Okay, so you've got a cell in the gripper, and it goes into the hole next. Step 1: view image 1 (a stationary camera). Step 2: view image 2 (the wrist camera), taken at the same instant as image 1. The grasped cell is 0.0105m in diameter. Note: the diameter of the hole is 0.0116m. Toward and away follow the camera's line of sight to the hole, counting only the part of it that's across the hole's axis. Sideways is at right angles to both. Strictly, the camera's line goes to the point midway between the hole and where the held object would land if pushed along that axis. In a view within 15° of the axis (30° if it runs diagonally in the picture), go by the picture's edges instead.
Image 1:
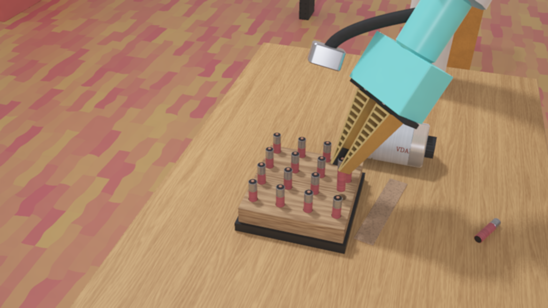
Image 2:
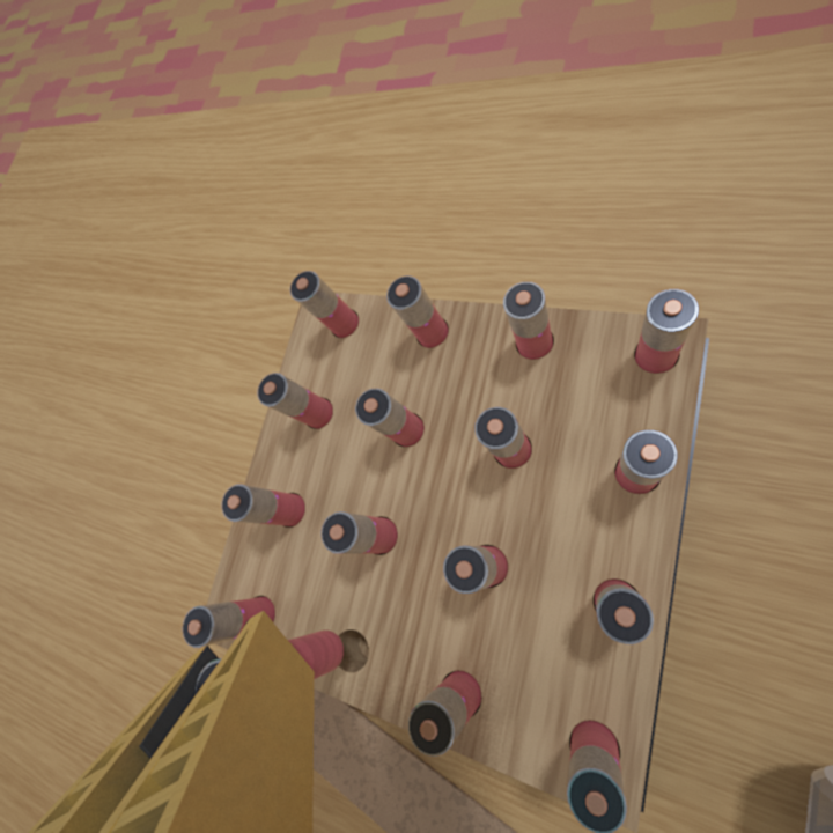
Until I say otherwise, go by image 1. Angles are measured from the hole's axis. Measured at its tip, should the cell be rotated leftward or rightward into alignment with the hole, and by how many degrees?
Leftward, 2°

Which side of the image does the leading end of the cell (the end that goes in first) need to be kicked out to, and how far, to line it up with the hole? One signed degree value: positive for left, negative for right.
2°

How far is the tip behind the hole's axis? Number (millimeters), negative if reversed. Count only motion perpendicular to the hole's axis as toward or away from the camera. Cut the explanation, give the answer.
-1.5

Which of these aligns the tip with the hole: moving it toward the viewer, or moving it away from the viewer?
away

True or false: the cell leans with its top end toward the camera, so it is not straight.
False

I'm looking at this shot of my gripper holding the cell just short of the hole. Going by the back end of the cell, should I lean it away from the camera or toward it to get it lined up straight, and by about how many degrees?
Toward the camera, 3°
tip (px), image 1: (340, 189)
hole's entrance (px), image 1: (341, 197)
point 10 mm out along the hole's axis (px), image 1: (342, 190)
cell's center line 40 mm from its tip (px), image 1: (342, 162)
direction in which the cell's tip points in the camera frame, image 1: [0.02, 0.83, 0.56]
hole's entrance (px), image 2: (351, 650)
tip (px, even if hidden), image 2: (326, 650)
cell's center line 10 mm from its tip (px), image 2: (307, 657)
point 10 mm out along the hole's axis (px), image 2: (334, 657)
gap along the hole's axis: 12.7 mm
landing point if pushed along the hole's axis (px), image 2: (347, 642)
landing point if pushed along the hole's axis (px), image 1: (340, 197)

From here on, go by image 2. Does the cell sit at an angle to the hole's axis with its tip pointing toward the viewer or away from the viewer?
away
